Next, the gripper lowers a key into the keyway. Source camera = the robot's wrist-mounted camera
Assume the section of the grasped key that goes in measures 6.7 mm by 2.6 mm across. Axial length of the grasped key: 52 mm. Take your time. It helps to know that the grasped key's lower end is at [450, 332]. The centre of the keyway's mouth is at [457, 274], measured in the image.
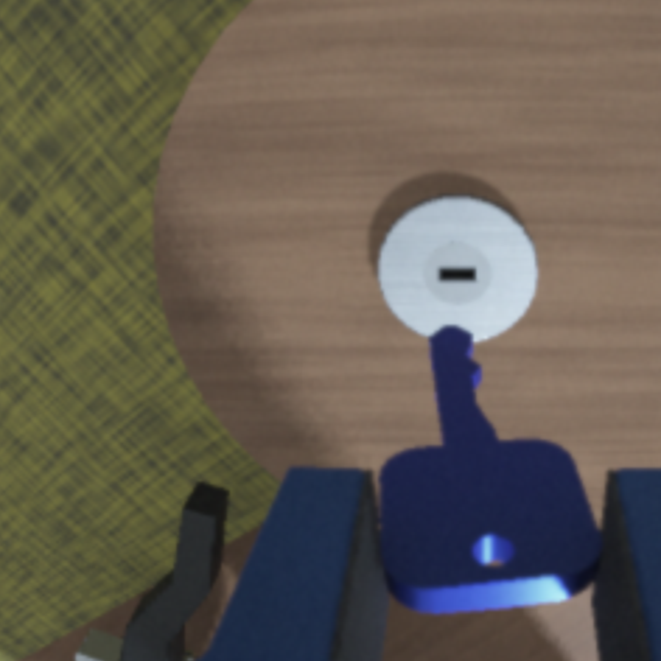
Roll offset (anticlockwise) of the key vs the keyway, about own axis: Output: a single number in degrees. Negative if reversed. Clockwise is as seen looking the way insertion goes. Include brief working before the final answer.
Across its leading end, its midline runs from [443, 333] to [456, 332]
Matched to the keyway, that would run from [443, 333] to [456, 332]
So it's rolled about 0°
=> 0
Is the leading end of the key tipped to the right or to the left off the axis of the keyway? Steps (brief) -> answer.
Leading end at [450, 332]
50 mm back along its center line: [497, 583]
If it were straight, that would be at [428, 583]
The difference has a component of 69.3 px to the right
At about 10.22 px/mm, that's 69.3 / 10.22 = 6.8 mm
Its rear end leans asin(6.8 / 50) = 8° that way, so its leading end points to the left
=> Left
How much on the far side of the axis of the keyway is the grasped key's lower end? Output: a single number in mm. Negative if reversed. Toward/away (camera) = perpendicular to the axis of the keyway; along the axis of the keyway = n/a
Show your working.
Leading end at [450, 332], keyway at [457, 274]
Gap along the axis ≈ 28.7 mm
Pushed straight in, it lands at [457, 256]
Its miss has a component of 18.1 px nearer to the camera
Scale that way ≈ 4.92 px/mm
Offset = 18.1 / 4.92 = 3.7 mm
=> -3.7
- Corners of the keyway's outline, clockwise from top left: [437, 266], [476, 266], [476, 281], [438, 281]
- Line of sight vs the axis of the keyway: 25 degrees
